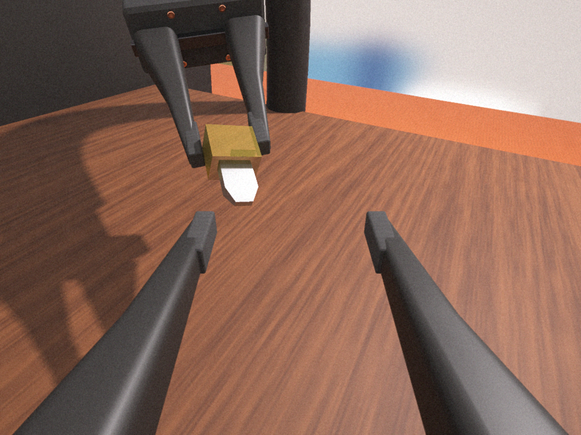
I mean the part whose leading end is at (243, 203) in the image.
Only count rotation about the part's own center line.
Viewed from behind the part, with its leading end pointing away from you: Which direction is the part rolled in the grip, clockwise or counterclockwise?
Counterclockwise
